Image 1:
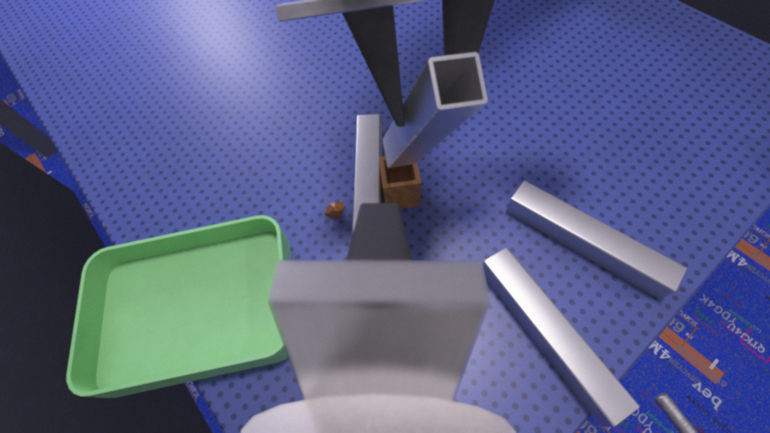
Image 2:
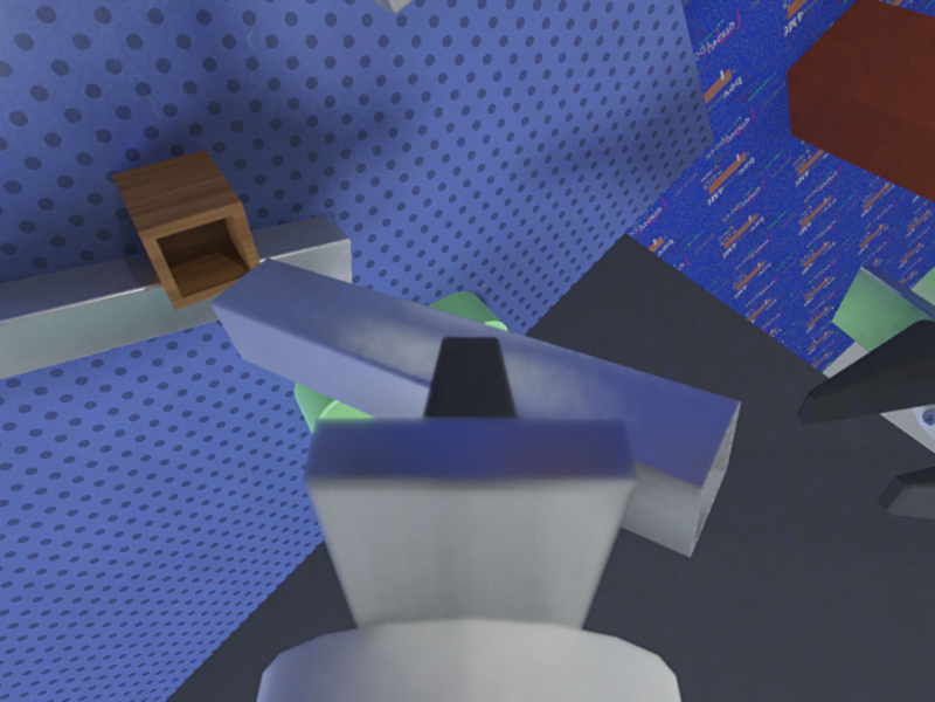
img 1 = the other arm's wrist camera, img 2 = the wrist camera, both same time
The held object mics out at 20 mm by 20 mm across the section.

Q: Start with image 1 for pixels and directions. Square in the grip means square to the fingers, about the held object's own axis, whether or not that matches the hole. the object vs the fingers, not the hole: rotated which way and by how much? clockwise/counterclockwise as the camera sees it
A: counterclockwise, 3°
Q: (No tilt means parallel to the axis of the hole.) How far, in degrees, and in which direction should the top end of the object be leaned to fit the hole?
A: 12° to the left
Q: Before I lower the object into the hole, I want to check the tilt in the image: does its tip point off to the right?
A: No
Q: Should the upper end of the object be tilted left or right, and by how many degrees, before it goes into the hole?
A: Left, 12 degrees
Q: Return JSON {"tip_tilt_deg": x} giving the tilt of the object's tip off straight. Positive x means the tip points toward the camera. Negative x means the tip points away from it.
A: {"tip_tilt_deg": -23}
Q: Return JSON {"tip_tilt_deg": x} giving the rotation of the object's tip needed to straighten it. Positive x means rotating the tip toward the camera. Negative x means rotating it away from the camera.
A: {"tip_tilt_deg": 23}
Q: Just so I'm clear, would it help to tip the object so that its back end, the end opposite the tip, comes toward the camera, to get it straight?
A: No
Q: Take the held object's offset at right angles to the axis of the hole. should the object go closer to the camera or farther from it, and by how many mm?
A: farther from the camera, 4.5 mm
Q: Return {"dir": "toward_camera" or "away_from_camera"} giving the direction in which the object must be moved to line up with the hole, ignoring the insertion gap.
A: {"dir": "away_from_camera"}
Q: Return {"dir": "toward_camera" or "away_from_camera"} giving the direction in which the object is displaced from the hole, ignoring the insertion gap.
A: {"dir": "toward_camera"}
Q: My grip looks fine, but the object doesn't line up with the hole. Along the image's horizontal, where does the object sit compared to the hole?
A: To the right of it.
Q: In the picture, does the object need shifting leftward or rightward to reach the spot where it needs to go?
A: It needs shifting leftward.
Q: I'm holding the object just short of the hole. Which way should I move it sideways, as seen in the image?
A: Left.
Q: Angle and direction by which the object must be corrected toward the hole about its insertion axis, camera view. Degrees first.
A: 5° clockwise
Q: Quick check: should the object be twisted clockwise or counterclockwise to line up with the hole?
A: clockwise
